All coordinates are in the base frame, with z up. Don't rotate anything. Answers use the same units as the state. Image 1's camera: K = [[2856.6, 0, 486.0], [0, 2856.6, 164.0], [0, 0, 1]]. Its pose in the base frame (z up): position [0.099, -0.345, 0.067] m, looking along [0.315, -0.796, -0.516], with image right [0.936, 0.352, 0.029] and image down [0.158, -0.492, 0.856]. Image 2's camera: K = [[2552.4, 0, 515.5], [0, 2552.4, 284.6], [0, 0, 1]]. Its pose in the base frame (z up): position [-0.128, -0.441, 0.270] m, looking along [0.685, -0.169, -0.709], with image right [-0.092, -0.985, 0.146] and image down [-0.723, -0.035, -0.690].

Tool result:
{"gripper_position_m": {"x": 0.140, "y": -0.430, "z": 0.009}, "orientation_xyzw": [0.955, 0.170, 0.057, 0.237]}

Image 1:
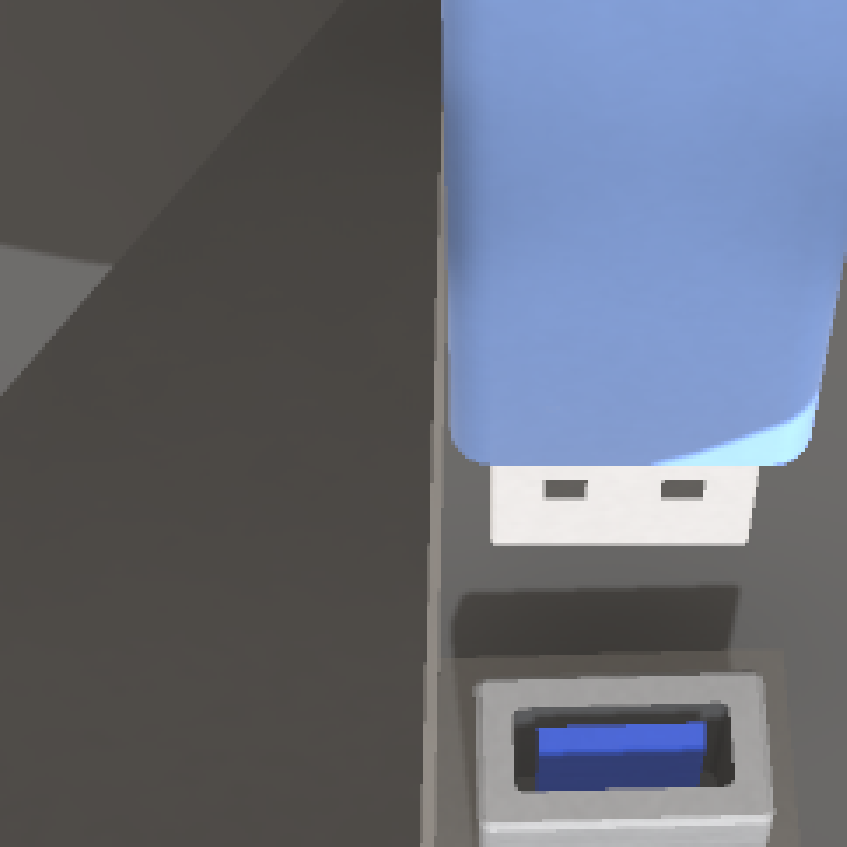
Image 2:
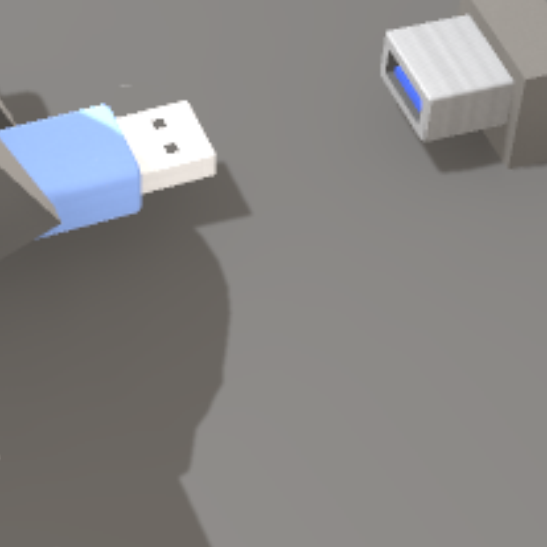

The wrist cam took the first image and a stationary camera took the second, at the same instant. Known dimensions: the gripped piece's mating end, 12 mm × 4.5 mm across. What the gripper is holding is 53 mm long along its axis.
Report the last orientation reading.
[0.955, 0.170, 0.057, 0.237]
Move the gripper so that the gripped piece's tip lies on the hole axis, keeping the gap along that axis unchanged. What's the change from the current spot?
{"x": 0.001, "y": 0.001, "z": 0.000}
